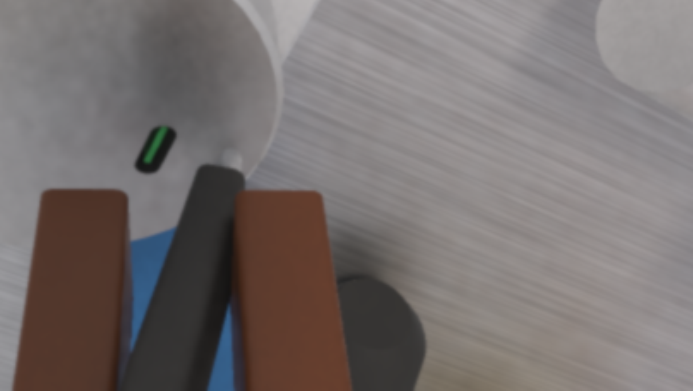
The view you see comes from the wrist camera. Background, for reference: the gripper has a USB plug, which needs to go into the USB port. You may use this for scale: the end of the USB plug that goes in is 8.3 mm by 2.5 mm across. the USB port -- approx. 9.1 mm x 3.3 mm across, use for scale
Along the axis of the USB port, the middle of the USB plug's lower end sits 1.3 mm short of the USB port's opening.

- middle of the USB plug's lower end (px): x=230, y=176
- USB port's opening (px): x=155, y=150
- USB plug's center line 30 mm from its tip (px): x=172, y=370
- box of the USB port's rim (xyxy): [134, 125, 176, 174]
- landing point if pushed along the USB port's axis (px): x=230, y=168
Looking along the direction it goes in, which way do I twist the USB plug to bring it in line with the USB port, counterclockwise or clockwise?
Twist it 20° clockwise.
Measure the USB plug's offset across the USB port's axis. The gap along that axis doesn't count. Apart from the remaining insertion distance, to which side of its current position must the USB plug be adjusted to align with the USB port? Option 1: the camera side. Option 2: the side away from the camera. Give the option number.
1
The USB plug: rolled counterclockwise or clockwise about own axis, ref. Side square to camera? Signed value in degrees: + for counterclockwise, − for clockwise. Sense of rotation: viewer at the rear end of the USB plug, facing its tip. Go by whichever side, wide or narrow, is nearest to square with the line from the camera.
11
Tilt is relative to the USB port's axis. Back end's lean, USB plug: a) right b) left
b
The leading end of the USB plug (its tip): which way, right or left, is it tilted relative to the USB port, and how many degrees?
Right, 13°
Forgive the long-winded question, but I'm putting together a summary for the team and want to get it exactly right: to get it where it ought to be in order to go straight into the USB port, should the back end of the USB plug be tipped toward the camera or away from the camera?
Away
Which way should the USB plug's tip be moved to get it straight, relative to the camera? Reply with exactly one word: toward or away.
toward
